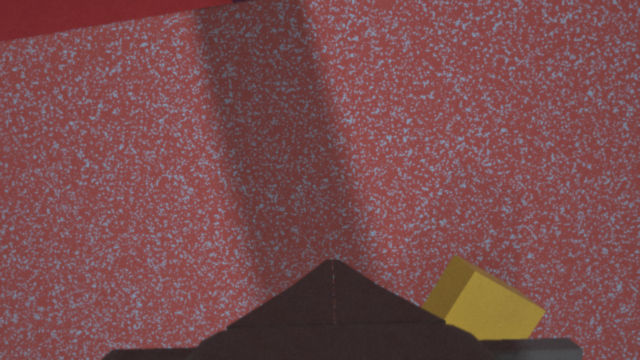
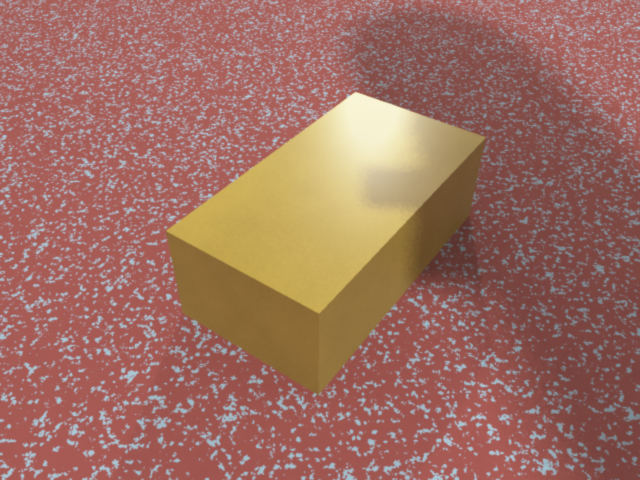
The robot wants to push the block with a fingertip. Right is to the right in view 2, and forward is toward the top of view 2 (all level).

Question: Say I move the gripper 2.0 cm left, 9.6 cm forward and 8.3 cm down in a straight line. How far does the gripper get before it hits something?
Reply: All the way
